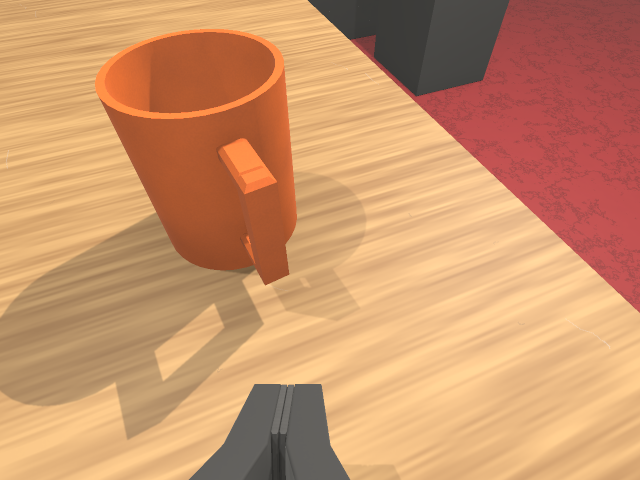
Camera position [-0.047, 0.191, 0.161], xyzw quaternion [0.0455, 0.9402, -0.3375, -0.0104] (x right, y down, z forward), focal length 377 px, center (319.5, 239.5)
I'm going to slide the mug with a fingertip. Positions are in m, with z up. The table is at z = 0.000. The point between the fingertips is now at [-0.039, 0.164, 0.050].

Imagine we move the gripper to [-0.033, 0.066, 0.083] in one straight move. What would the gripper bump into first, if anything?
The mug

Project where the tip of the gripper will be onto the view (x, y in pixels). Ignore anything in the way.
[254, 116]

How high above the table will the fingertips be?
0.083 m

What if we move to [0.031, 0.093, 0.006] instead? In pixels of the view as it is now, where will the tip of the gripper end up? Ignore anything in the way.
[140, 302]

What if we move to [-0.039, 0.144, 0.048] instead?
[286, 357]
